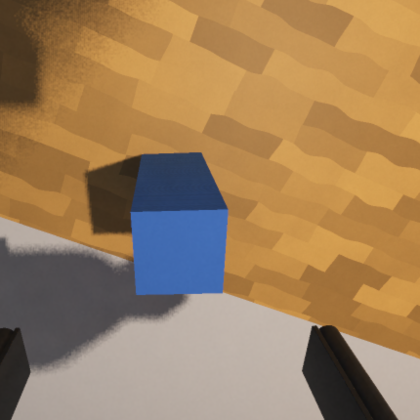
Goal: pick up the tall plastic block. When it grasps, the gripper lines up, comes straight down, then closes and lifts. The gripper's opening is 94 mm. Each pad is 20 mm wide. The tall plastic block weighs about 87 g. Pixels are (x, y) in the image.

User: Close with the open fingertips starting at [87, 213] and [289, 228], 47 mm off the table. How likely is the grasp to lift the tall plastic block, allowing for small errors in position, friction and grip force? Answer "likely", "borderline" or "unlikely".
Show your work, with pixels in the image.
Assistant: Way in: clear.
The fingers overlap it by 39 mm from their tips.
Width at the pads: 34 mm
Once gripped, the pads press on it head-on.
Weight: about 87 g
Center of mass: [174, 210], 3 mm horizontally from the middle of where it's gripped
The pads can hold that.
Answer: likely
